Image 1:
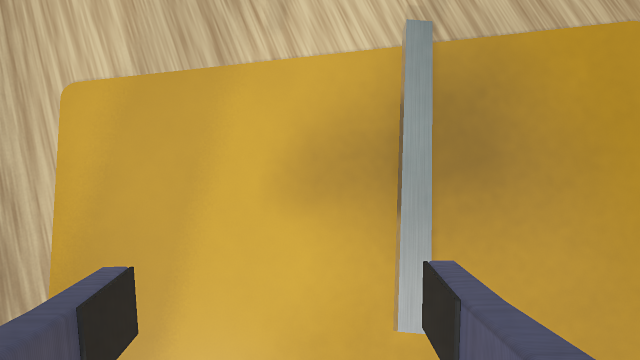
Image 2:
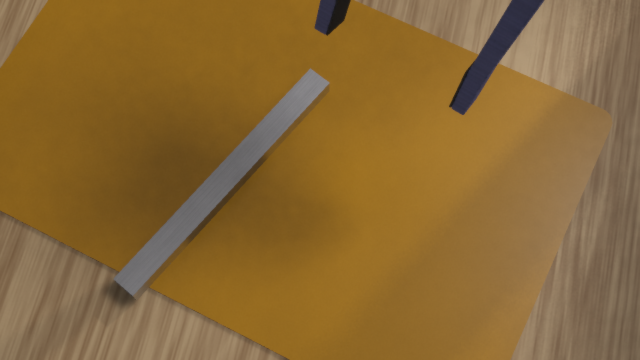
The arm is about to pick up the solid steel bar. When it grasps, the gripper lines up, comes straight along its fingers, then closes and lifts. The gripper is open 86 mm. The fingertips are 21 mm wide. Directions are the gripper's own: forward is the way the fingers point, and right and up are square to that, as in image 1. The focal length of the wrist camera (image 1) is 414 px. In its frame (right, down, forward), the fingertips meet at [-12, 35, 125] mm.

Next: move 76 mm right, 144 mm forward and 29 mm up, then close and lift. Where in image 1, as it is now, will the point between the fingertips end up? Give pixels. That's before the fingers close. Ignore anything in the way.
[414, 160]

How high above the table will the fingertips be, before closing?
11 mm

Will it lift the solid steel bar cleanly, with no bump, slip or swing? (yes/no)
yes

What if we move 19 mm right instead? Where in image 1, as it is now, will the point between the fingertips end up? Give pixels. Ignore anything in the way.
[342, 296]

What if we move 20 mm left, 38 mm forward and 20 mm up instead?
[233, 209]

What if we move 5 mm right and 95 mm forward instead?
[302, 224]
